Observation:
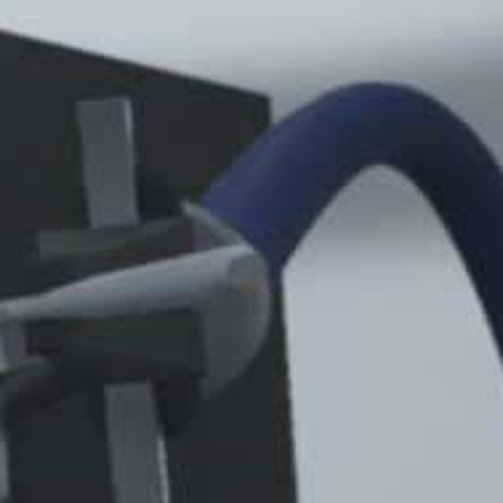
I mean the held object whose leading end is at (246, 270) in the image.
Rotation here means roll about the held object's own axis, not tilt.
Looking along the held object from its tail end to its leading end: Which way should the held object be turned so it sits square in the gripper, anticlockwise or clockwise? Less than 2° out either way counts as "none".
Anticlockwise
